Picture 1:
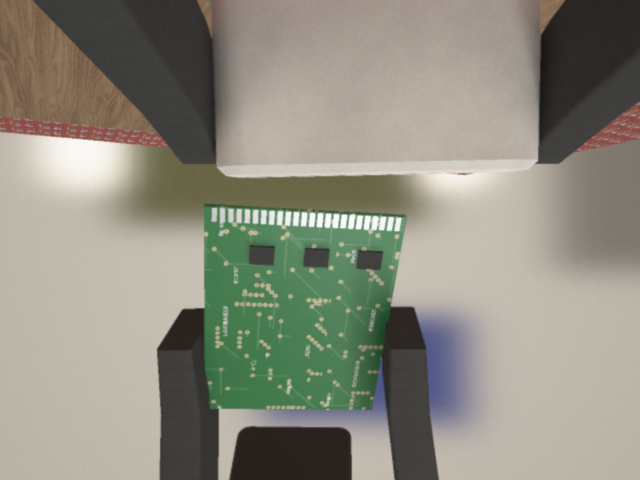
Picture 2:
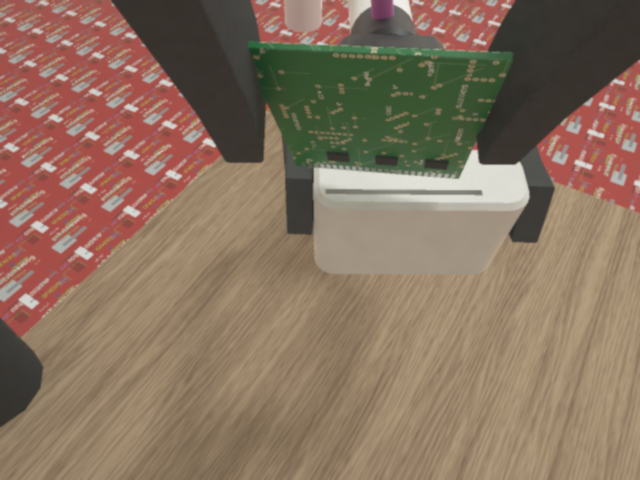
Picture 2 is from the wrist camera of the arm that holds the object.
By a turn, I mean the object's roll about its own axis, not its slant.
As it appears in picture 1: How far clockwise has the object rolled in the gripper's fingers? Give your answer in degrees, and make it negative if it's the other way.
-7

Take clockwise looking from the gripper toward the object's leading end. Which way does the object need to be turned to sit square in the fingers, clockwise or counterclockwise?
Counterclockwise

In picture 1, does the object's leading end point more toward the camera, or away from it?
Toward

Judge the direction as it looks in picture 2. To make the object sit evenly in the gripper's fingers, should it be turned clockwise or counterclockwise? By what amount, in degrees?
Counterclockwise, 7°
